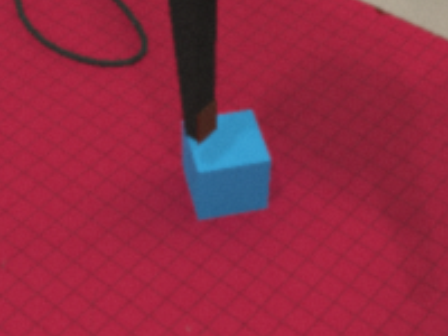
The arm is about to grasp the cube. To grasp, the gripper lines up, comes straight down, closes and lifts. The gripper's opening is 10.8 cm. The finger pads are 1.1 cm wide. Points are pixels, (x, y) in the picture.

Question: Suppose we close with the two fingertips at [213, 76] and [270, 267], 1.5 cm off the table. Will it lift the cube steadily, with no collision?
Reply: Yes
